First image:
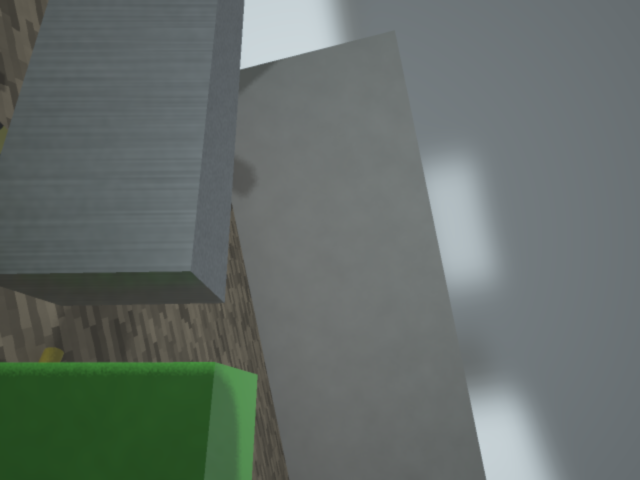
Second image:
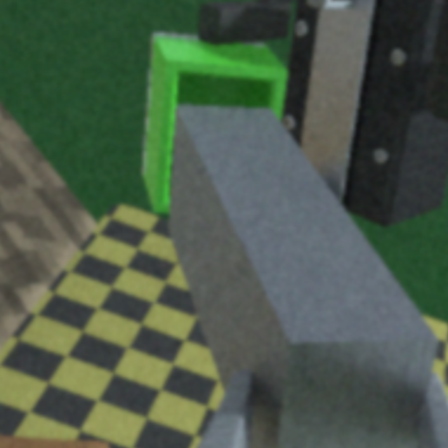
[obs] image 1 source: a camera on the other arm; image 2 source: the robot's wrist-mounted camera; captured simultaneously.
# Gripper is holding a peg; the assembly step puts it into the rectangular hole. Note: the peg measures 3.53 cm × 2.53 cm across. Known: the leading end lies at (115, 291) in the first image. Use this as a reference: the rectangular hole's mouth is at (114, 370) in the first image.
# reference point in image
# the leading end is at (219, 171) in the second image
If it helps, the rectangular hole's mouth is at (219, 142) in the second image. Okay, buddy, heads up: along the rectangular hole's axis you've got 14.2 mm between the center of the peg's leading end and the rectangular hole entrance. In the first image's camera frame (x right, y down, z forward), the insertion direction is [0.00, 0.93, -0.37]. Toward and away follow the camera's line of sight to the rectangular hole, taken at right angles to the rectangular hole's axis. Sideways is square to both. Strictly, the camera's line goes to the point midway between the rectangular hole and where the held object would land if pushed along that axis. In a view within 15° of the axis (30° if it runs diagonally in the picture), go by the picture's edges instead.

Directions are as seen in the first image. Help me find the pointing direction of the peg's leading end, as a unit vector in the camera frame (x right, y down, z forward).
[0.02, 0.94, -0.35]
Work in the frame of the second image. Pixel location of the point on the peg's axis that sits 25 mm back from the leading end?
(237, 206)
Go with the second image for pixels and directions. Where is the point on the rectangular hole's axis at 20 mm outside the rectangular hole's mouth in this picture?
(232, 166)
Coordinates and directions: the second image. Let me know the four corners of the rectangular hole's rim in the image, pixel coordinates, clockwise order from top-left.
(178, 74), (273, 82), (257, 205), (167, 200)
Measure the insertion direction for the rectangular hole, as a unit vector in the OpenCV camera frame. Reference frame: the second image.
[-0.25, -0.48, 0.84]
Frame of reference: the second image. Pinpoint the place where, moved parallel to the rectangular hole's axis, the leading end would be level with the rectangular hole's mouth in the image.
(210, 154)
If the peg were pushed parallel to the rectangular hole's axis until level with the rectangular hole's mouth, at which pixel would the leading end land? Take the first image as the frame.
(100, 370)
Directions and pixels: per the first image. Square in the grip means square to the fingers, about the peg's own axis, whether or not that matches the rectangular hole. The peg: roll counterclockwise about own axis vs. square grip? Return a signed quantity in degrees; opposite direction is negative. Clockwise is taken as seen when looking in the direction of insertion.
-7
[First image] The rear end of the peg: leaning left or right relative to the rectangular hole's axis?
left
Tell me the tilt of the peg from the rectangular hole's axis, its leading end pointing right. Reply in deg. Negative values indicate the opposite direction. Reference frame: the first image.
2
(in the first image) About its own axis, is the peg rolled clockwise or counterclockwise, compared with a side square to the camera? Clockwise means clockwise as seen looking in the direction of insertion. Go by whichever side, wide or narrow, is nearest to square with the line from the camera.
clockwise
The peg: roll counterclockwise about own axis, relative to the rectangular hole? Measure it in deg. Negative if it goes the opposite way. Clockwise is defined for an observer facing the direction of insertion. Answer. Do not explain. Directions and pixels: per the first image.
2
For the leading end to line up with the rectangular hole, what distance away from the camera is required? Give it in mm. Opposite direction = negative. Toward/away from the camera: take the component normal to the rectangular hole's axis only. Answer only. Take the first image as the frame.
-3.6
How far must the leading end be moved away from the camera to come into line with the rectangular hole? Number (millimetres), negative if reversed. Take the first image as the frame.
-3.6
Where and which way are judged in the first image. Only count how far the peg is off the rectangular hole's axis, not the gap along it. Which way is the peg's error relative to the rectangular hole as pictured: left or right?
Left
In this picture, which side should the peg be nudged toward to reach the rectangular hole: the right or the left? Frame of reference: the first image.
It should be nudged toward the right.
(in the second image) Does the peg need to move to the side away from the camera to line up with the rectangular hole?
No
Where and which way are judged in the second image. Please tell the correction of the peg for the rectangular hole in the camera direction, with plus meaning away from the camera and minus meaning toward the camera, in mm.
-1.9 mm
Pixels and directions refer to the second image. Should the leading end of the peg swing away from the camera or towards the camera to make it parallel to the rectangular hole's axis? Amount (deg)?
2° away
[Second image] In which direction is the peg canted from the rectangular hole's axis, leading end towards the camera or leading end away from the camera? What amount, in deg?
2° towards
